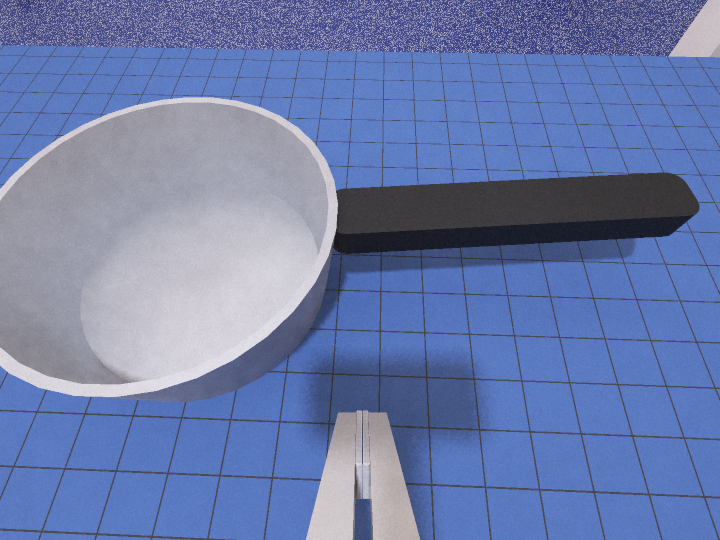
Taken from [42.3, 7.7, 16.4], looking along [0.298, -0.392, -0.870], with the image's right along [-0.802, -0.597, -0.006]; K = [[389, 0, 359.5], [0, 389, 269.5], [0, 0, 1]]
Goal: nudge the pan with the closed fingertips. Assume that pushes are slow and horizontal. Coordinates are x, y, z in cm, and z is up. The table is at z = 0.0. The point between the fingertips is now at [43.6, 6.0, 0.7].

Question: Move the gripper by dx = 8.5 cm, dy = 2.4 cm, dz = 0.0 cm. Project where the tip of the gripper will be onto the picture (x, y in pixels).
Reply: [166, 344]

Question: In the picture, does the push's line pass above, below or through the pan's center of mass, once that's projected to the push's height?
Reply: Below it

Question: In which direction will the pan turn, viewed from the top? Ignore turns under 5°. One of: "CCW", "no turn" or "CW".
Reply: CW

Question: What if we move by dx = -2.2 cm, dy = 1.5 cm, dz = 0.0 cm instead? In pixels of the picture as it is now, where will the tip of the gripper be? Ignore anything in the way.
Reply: [387, 501]

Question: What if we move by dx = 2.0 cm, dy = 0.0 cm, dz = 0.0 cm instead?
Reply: [322, 393]
